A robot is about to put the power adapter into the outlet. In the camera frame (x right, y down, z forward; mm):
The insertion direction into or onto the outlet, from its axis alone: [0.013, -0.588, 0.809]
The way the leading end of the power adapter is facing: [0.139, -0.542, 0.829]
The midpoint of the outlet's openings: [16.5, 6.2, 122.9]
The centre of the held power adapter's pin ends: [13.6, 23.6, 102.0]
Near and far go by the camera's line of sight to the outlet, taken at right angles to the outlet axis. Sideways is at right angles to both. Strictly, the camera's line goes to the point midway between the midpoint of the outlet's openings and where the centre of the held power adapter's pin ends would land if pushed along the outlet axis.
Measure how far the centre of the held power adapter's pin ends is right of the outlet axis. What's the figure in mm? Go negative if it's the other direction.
-3

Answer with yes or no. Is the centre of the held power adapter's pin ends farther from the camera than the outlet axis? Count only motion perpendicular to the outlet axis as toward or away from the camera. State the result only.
Yes

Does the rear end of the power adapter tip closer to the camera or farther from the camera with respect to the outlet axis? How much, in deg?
Closer, 4°

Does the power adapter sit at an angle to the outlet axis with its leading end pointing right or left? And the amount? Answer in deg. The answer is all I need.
Right, 7°
